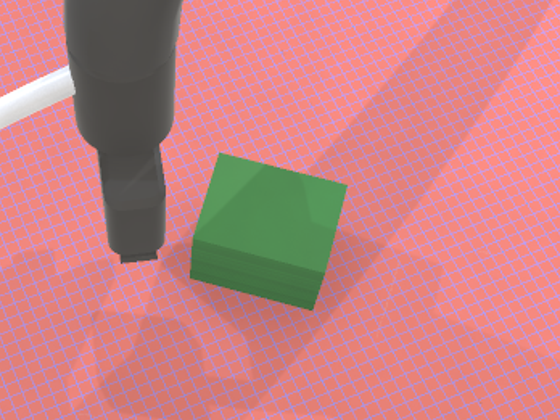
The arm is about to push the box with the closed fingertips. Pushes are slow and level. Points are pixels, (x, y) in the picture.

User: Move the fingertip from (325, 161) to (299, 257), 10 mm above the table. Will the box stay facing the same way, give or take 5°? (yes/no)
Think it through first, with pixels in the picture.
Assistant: In the picture, it goes mostly down.
The center of mass is at (266, 232). Projected to the push's height, it's at (263, 245).
The push's line passes right of the center of mass.
Pushing down, right of the center of mass, turns it clockwise.
Answer: no
